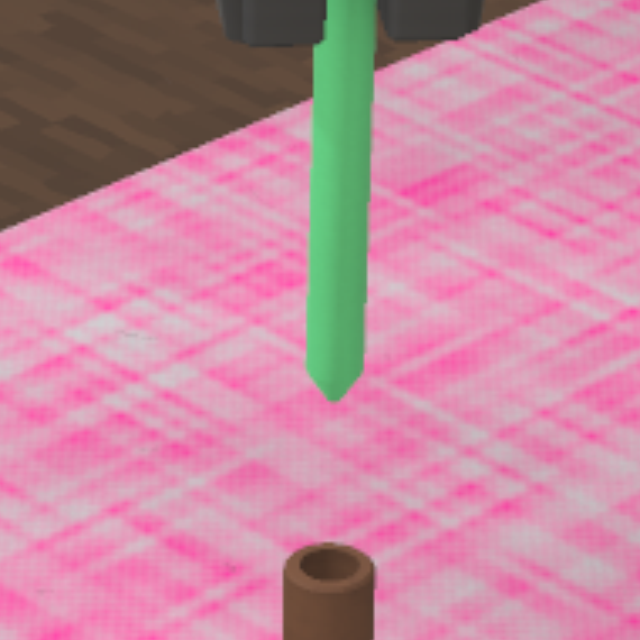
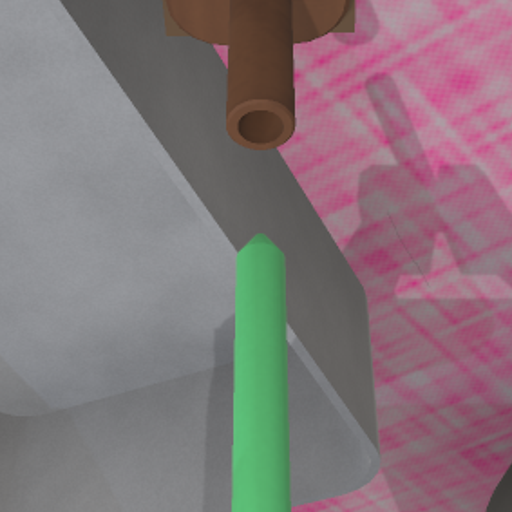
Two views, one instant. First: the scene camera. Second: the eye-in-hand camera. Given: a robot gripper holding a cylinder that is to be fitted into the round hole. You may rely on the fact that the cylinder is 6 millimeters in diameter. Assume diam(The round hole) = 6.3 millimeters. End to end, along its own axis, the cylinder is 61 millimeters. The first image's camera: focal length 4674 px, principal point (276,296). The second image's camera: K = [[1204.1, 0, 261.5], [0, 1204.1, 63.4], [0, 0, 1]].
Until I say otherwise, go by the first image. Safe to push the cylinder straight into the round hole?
Yes. It's lined up and straight, so slide it straight in.
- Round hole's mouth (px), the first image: (329,565)
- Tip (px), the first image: (333,398)
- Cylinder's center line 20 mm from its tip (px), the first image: (339,227)
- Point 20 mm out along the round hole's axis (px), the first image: (333,399)
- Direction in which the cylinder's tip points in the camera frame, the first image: [-0.02, 0.87, 0.49]
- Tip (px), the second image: (260,237)
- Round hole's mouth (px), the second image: (260,127)
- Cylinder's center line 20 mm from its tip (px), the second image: (260,373)
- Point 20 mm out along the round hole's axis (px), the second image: (260,237)
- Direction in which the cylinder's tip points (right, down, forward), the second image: [0.00, -0.65, 0.76]
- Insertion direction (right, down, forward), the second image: [0.00, -0.65, 0.76]
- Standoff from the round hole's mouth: 20 mm
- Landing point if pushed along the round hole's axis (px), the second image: (260,126)
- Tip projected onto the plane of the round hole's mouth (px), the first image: (329,564)
